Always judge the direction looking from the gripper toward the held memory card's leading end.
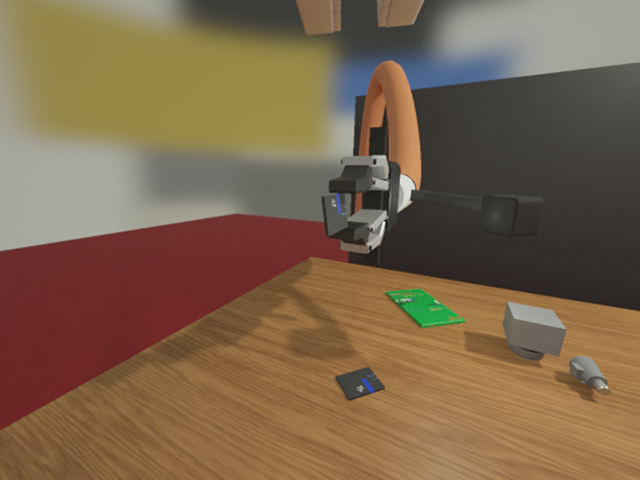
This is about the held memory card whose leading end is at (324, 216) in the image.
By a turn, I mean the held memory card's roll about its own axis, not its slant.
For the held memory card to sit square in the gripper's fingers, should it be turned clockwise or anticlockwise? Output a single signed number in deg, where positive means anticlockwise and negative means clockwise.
+8

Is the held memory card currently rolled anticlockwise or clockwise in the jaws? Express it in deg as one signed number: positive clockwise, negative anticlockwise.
+8
